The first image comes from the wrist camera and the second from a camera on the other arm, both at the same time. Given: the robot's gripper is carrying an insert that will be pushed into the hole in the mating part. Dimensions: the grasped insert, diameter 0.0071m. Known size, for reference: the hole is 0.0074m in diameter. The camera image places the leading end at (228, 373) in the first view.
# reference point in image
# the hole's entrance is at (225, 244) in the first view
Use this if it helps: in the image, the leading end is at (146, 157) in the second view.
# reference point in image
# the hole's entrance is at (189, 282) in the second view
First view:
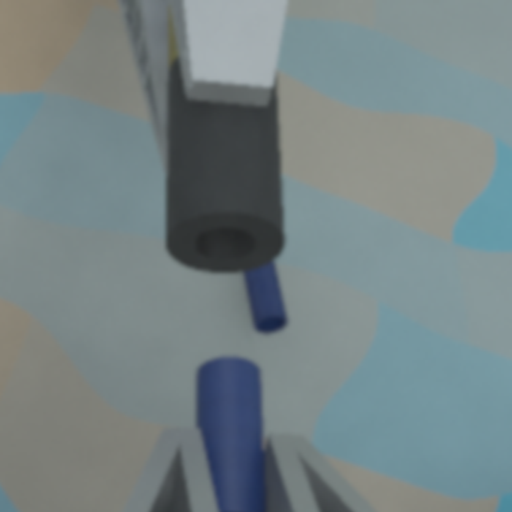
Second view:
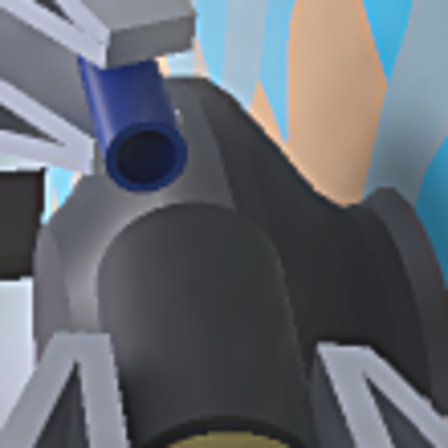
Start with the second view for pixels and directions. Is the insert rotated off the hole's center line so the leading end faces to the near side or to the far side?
Far side
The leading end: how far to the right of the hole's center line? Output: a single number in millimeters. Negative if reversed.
-2.2
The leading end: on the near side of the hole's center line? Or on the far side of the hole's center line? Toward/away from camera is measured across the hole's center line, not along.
Near side
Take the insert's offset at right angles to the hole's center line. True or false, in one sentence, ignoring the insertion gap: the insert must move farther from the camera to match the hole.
True, it must move farther from the camera.
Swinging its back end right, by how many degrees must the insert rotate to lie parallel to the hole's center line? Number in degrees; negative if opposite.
6
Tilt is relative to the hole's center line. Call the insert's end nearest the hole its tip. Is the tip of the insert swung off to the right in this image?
Yes.
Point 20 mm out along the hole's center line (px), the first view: (228, 404)
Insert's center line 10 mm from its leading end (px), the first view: (230, 458)
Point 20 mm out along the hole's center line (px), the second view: (171, 147)
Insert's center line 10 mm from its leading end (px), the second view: (128, 97)
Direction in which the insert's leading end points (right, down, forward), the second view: [0.17, 0.40, -0.90]
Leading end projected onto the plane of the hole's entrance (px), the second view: (159, 276)
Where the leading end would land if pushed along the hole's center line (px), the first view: (226, 233)
